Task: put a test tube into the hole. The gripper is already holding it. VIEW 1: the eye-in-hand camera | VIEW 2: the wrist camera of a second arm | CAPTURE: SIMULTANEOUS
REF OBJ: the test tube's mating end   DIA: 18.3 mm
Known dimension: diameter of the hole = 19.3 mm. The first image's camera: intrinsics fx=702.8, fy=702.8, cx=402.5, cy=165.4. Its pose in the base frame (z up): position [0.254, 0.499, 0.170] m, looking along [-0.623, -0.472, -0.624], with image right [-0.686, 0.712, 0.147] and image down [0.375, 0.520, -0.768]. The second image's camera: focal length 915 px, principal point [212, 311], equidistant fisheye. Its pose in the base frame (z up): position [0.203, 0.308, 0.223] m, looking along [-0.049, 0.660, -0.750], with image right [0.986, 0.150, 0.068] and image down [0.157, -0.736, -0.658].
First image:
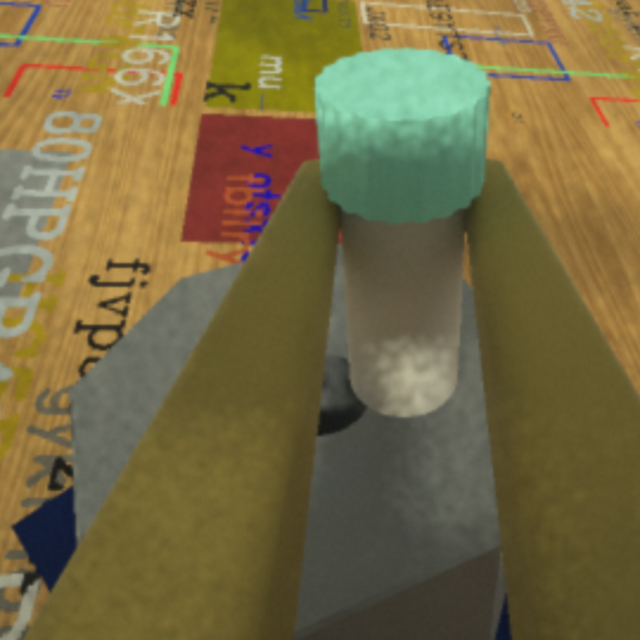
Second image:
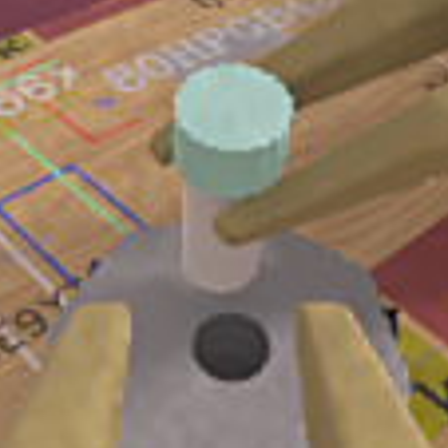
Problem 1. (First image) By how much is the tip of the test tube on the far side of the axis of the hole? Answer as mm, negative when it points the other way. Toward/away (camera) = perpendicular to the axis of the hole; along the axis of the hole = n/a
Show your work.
The first image: tip at [403, 376], hole at [320, 392]
The second image: tip at [219, 261], hole at [231, 346]
Let g be the gap along the axis, d the offset away from the first image's camera, and s the offset to the right in the first image
s ≈ 15.0 mm
In the first image it looks 0.8 mm out along the axis: 0.66 g + 0.75 d - 0.06 s = 0.8
In the second image it looks 19.8 mm out along the axis: 0.47 g - 0.63 d + 0.62 s = 19.8
Solving: g = 11.6 mm, d = -8.0 mm
Answer: -8.0

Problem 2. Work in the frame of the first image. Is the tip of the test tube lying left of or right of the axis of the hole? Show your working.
Tip at [403, 376], hole at [320, 392]
Gap along the axis ≈ 11.6 mm
Pushed straight in, it lands at [403, 422]
Its miss has a component of 82.2 px right
Scale that way ≈ 5.47 px/mm
Offset = 82.2 / 5.47 = 15.0 mm
Answer: right

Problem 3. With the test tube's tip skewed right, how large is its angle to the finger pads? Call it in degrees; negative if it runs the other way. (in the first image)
0

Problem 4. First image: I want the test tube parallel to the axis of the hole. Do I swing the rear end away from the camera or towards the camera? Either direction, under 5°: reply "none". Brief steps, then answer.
Tip at [403, 376]
50 mm back along its center line: [402, 115]
If it were straight, that would be at [404, 114]
The difference has a component of 0.2 px towards the camera
At about 3.44 px/mm, that's 0.2 / 3.44 = 0.1 mm
Its rear end leans asin(0.1 / 50) = 0° that way
Answer: none

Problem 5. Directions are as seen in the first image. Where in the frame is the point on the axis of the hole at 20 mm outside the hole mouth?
[313, 312]

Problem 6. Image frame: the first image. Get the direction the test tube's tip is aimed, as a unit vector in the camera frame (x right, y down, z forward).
[0.00, 0.86, 0.52]

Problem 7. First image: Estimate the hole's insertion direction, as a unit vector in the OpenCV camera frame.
[0.00, 0.86, 0.52]

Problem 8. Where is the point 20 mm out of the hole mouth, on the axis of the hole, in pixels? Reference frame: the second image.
[236, 305]

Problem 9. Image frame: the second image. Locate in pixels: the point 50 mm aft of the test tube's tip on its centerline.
[232, 123]

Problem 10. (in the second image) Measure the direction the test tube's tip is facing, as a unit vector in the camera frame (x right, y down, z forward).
[-0.04, 0.49, 0.87]

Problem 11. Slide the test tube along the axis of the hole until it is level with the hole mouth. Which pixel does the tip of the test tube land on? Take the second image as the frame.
[217, 287]
